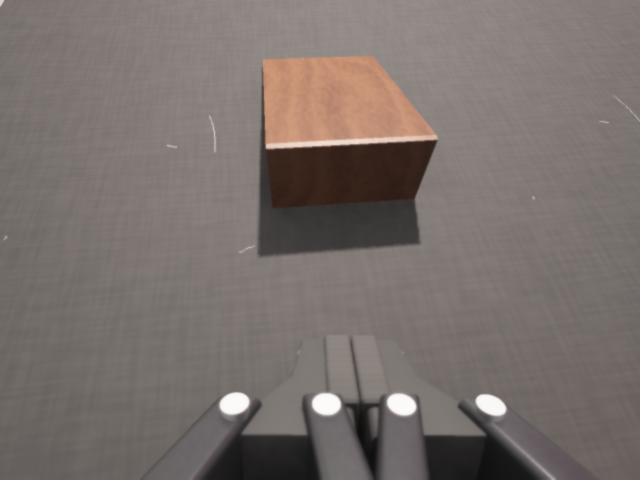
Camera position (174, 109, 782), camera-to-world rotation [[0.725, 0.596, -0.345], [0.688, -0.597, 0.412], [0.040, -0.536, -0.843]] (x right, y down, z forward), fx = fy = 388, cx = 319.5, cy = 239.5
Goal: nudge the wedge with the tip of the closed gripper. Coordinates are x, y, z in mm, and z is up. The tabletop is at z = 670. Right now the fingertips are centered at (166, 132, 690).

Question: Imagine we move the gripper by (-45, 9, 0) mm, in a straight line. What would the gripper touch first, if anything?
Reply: Nothing

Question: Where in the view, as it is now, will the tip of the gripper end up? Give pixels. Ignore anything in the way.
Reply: (249, 239)

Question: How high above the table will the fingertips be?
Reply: 20 mm
